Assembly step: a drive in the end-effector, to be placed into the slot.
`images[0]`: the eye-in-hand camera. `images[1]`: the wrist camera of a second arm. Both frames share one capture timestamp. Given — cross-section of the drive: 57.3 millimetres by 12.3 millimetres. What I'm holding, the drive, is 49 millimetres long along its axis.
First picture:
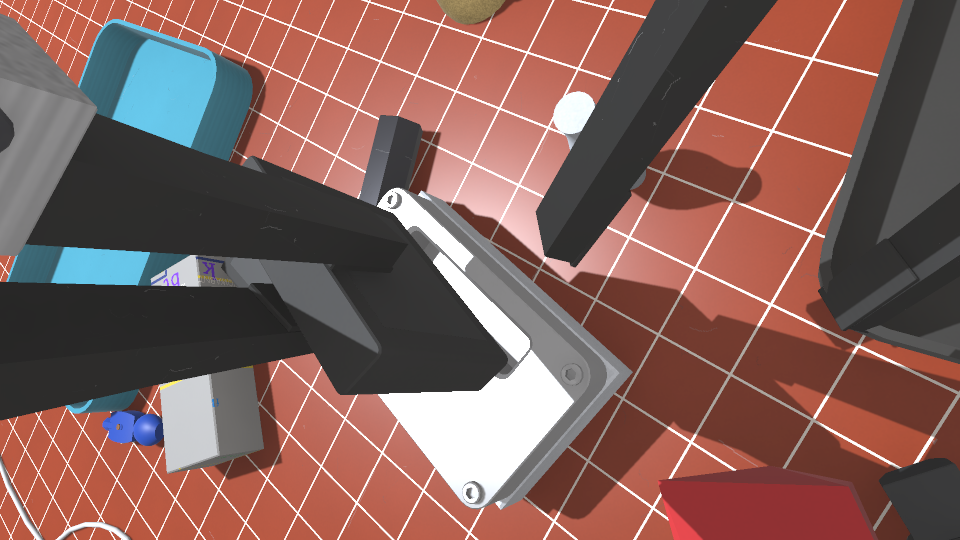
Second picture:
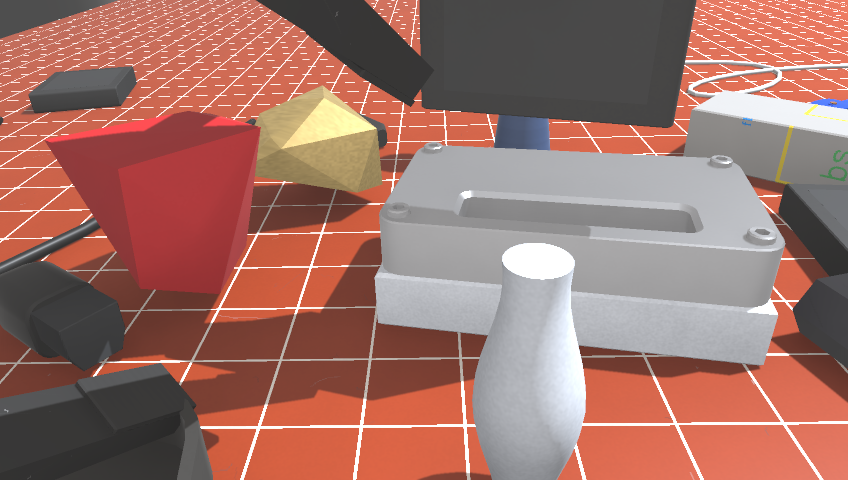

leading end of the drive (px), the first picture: (431, 295)
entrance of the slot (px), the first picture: (454, 297)
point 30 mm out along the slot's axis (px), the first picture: (396, 286)
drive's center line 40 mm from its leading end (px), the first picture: (323, 270)
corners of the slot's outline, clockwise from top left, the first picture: (413, 226), (531, 342), (502, 378), (390, 259)
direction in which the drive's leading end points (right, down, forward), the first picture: [0.49, 0.17, 0.86]
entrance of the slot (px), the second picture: (573, 210)
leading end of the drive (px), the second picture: (543, 110)
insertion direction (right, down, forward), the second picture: [0.03, 0.88, 0.47]
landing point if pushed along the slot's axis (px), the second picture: (535, 215)
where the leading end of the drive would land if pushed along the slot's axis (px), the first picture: (482, 304)

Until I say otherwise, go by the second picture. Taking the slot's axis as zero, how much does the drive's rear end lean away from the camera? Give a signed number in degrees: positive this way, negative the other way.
-1

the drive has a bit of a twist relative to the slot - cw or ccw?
cw

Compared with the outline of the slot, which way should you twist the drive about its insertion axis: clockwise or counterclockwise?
Twist it counterclockwise.

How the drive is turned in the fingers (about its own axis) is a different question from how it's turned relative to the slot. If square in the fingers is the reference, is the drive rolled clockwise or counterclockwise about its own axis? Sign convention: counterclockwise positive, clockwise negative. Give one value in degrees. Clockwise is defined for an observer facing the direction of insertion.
-5

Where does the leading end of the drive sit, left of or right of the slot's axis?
left

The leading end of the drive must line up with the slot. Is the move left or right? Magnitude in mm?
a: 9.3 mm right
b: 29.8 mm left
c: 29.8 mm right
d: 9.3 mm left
a

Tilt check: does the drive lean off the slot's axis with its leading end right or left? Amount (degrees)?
left, 1 degree

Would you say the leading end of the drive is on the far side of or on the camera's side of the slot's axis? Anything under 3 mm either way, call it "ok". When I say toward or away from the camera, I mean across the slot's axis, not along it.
camera's side

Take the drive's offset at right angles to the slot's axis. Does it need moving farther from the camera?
Yes.

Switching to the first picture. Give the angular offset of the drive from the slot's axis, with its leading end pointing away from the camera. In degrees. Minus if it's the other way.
0
